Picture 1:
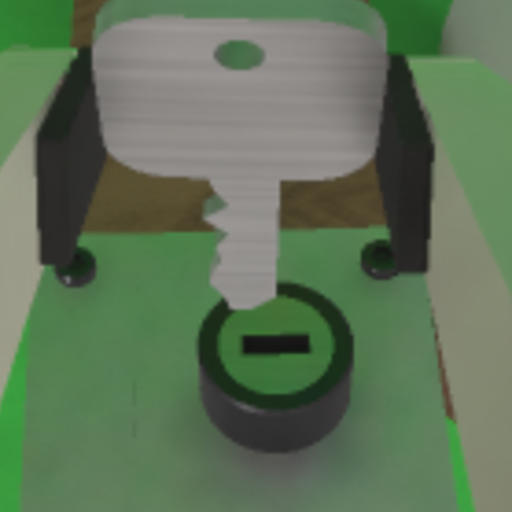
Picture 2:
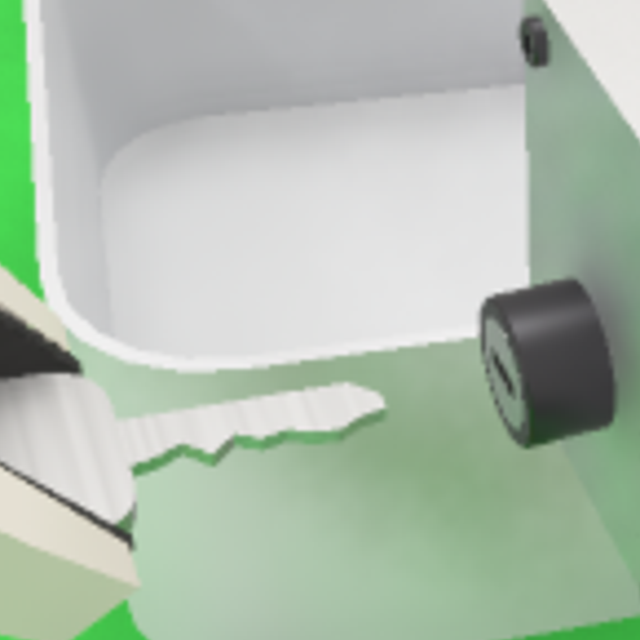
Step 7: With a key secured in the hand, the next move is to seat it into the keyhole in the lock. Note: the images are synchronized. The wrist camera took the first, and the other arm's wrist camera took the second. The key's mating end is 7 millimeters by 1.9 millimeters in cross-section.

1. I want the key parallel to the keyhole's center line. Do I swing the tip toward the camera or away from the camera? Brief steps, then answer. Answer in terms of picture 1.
If it were straight, the key would be seen about 31° from end-on
It's seen about 26° from end-on
Its rear end leans 31 - 26 = 5° toward the camera, so its tip points away from the camera
Final answer: toward
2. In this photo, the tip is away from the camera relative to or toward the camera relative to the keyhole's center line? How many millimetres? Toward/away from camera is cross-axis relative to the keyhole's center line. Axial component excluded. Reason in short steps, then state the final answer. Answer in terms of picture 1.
Picture 1: tip at (241, 300), keyhole at (275, 344)
Picture 2: tip at (382, 406), keyhole at (503, 373)
Let g be the gap along the axis, d the offset away from picture 1's camera, and s the offset to the right in picture 1
s ≈ -3.7 mm
In picture 1 it looks 4.5 mm out along the axis: 0.5 g + 0.87 d + 0.02 s = 4.5
In picture 2 it looks 13.5 mm out along the axis: 0.97 g + 0.17 d + 0.16 s = 13.5
Solving: g = 15.1 mm, d = -3.4 mm
Final answer: 3.4 mm toward
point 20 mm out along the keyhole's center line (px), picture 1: (277, 248)
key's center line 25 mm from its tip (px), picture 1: (240, 177)
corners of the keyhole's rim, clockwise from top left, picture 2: (492, 343), (515, 386), (515, 404), (492, 361)
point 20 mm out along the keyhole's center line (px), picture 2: (331, 415)
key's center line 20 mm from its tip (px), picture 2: (194, 439)
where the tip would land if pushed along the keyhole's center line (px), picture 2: (514, 374)
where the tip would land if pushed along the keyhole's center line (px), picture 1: (243, 369)
